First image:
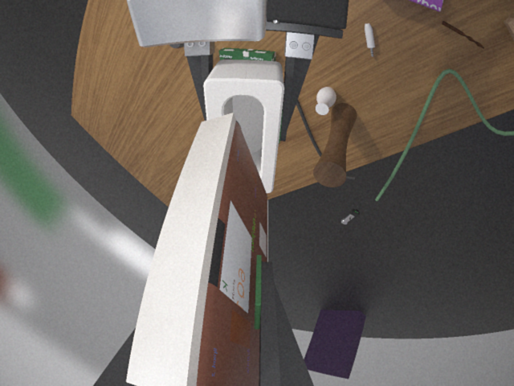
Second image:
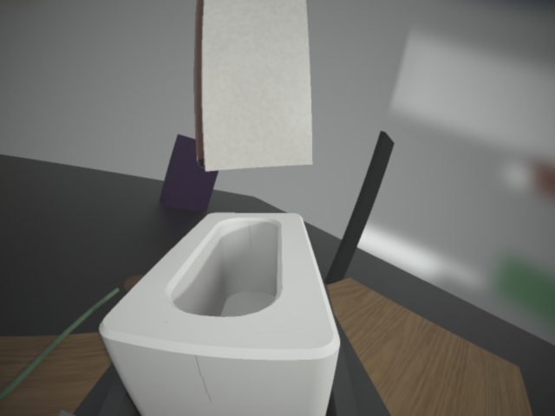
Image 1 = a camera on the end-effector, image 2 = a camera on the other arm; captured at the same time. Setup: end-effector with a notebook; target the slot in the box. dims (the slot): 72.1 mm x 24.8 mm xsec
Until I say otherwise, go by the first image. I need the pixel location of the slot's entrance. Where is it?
(243, 145)
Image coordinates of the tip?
(239, 166)
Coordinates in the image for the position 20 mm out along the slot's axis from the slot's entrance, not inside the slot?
(240, 165)
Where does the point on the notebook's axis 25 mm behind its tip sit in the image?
(235, 199)
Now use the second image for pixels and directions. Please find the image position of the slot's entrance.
(238, 246)
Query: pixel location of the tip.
(231, 157)
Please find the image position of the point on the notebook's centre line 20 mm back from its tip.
(229, 86)
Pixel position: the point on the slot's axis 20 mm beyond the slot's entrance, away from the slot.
(236, 184)
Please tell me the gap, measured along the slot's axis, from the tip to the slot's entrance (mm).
28.2 mm
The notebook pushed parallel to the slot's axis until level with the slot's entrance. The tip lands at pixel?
(235, 254)
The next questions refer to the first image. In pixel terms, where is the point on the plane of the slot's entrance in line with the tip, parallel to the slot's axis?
(244, 138)
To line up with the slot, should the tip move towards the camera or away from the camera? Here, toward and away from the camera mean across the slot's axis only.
Away
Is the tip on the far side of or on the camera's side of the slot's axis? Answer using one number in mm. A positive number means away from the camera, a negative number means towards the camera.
-5.9
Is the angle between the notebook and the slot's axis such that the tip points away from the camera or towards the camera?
Away
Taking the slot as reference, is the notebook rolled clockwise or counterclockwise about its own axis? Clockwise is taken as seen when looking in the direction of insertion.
Counterclockwise
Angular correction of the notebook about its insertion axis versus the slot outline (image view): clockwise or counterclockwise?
clockwise
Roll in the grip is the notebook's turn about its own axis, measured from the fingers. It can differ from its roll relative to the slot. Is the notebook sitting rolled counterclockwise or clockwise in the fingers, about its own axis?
Counterclockwise
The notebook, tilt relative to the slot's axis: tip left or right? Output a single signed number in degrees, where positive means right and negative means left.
-1
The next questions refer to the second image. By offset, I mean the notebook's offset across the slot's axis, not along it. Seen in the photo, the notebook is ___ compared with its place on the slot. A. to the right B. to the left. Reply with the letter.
B
